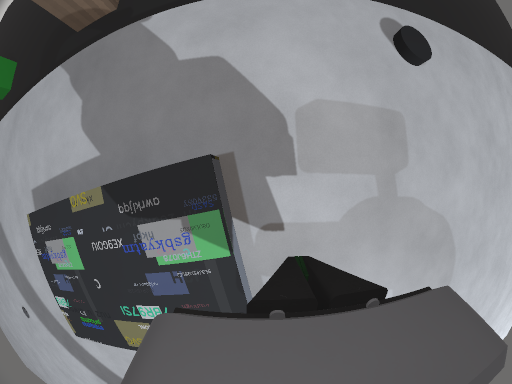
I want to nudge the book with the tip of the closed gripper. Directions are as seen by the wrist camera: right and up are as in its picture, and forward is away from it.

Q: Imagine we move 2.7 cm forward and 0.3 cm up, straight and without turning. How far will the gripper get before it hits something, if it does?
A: About 1.6 cm

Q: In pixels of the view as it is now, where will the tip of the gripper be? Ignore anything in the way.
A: [290, 243]

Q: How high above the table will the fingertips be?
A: -1.1 cm

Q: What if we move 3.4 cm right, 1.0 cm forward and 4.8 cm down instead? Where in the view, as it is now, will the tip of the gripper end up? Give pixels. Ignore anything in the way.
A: [336, 311]

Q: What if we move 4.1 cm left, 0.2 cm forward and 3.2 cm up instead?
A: [225, 204]

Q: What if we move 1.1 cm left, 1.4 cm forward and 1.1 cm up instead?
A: [276, 235]

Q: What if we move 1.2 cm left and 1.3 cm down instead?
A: [276, 279]
